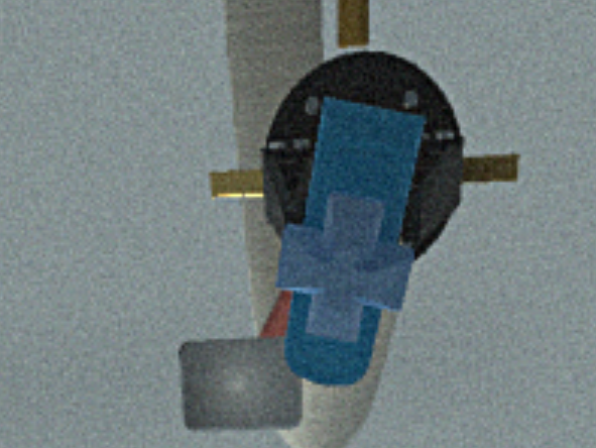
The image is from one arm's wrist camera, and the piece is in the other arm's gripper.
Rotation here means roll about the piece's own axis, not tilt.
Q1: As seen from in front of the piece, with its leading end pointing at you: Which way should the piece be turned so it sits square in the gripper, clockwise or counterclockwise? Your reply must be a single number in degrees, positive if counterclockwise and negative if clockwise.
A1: 13

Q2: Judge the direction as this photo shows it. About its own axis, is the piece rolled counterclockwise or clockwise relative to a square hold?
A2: clockwise

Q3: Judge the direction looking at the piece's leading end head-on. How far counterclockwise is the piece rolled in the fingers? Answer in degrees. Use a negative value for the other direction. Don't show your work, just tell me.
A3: -13

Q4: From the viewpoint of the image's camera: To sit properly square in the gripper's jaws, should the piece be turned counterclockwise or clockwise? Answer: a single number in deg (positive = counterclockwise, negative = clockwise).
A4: 13

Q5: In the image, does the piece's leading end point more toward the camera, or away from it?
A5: toward
